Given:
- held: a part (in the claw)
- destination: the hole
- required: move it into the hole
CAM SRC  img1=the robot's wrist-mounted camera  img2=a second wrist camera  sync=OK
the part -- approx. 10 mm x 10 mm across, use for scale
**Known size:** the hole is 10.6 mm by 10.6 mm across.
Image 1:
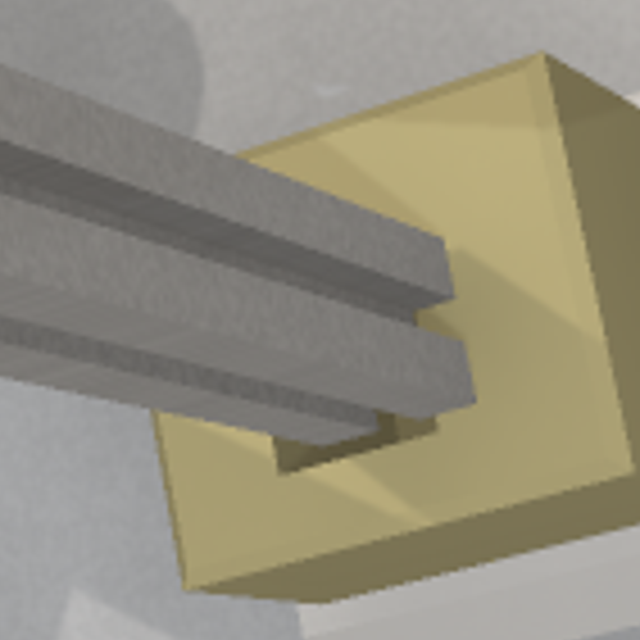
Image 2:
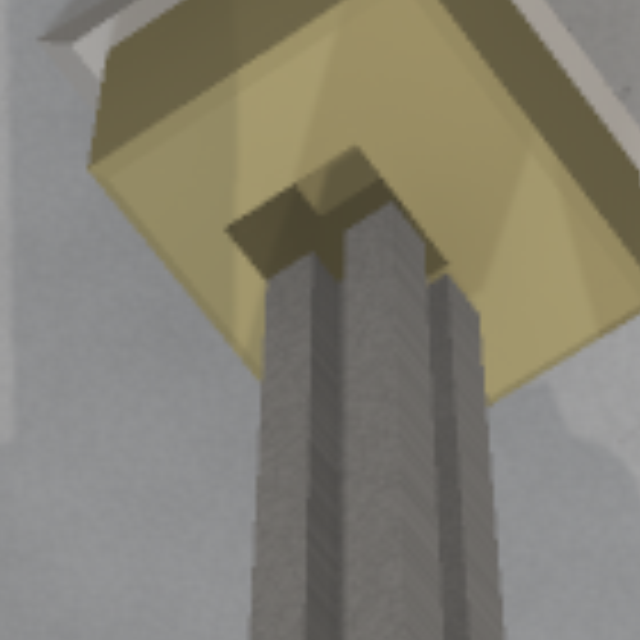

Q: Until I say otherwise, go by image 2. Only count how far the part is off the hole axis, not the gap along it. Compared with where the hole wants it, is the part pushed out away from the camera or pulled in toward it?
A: Pushed out

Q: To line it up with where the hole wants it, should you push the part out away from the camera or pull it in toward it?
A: Pull in

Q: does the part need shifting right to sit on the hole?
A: no

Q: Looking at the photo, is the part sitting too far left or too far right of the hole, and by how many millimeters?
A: Too far right, 2 mm
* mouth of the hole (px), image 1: (341, 368)
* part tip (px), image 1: (382, 343)
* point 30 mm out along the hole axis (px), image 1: (93, 300)
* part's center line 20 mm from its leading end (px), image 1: (228, 297)
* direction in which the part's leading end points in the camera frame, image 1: [0.46, 0.09, 0.88]
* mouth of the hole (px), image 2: (336, 246)
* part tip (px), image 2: (373, 297)
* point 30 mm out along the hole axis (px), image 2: (334, 476)
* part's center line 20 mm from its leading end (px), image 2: (375, 449)
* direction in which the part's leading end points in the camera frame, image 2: [0.05, -0.39, 0.92]
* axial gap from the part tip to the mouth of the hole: 2 mm
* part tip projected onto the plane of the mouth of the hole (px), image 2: (372, 284)
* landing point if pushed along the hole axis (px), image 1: (395, 347)
